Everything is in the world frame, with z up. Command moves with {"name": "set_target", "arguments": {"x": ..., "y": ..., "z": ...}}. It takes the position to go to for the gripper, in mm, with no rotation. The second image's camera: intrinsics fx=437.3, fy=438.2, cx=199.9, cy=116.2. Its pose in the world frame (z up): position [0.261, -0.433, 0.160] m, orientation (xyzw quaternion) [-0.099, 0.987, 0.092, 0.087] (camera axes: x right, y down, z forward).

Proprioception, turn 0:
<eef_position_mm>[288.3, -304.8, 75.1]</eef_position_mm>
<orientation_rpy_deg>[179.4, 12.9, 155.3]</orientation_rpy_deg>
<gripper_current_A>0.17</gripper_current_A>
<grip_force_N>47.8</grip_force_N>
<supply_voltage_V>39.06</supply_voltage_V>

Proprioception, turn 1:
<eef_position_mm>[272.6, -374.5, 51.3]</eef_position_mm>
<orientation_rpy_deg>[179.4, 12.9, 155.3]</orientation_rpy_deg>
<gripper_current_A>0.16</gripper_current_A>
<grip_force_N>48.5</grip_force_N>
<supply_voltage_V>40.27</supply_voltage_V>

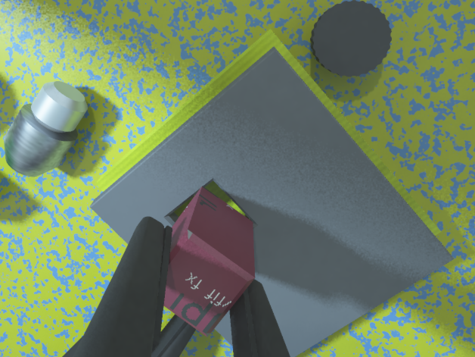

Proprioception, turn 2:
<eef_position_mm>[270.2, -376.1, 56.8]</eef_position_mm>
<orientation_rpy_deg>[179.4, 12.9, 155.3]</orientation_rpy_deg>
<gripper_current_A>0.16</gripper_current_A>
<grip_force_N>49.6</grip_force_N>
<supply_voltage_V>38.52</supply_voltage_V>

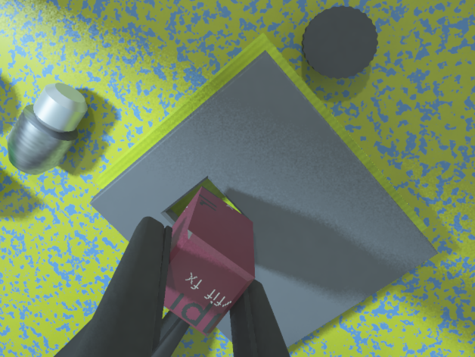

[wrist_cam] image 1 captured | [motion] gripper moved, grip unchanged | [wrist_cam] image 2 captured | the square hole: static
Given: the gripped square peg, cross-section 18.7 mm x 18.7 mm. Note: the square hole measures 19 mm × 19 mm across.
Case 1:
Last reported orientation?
[179.4, 12.9, 155.3]

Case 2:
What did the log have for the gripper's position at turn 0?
[288.3, -304.8, 75.1]
